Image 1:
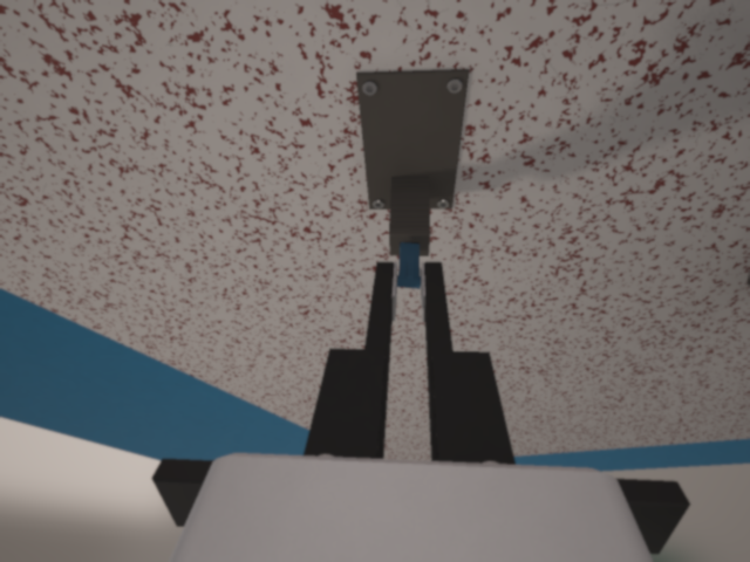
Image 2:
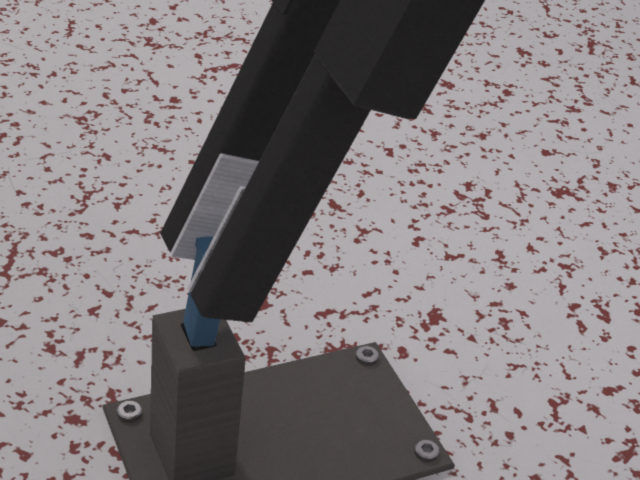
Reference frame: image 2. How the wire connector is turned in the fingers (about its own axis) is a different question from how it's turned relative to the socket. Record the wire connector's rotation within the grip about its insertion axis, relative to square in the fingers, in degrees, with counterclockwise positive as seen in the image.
-7°

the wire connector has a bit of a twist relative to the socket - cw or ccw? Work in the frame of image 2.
cw

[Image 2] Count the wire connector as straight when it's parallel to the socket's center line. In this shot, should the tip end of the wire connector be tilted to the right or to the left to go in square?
It should be tilted to the right.

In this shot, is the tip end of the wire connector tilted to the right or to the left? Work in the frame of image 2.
It's tilted to the left.
